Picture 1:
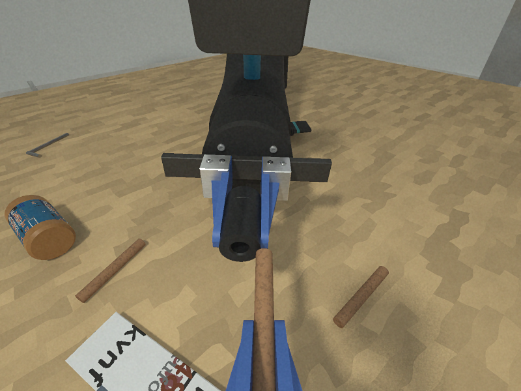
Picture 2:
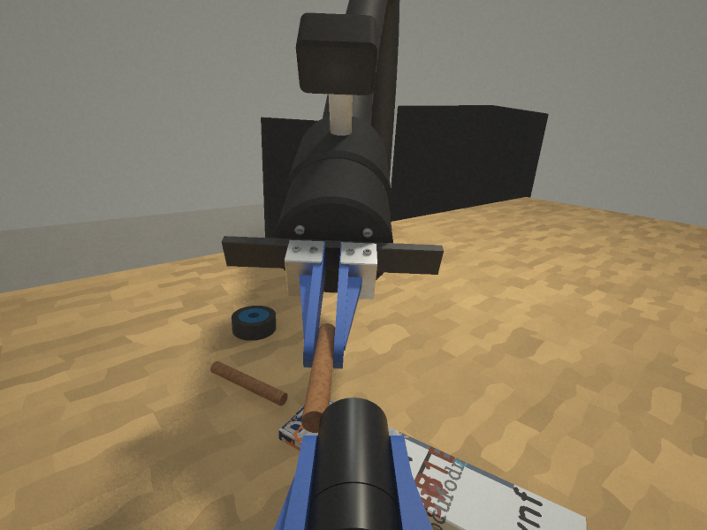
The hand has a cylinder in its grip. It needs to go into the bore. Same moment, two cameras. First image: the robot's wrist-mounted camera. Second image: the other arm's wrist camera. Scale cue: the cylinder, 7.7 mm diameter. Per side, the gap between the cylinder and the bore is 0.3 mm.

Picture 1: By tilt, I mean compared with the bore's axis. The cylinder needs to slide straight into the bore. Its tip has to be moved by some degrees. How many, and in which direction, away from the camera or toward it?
3 degrees, away from the camera.
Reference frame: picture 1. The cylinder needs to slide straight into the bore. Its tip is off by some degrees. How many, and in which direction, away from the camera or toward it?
3 degrees, toward the camera.
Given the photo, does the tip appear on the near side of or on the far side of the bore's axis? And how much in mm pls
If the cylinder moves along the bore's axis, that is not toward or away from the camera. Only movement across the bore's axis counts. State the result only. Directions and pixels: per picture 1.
0.5 mm to the far side
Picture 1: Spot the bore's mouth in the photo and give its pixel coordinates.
(239,248)
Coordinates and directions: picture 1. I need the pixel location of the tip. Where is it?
(264,253)
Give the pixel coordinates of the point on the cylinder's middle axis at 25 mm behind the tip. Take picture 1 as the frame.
(264,306)
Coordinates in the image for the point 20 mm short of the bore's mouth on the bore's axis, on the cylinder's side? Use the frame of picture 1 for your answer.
(236,287)
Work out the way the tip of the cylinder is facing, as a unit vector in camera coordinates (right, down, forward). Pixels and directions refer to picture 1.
[0.01, -0.67, 0.74]
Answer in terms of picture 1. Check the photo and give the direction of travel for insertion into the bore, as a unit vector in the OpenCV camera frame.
[0.01, -0.63, 0.78]
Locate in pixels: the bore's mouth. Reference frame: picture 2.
(353,425)
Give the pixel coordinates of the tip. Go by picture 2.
(314,422)
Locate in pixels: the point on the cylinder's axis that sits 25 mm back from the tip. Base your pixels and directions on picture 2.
(321,372)
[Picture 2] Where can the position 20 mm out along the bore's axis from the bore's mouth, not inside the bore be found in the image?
(353,380)
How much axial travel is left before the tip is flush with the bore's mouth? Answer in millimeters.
1.8 mm
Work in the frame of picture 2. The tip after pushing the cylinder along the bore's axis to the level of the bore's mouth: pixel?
(313,426)
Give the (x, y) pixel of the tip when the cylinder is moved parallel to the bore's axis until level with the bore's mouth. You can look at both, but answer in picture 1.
(264,250)
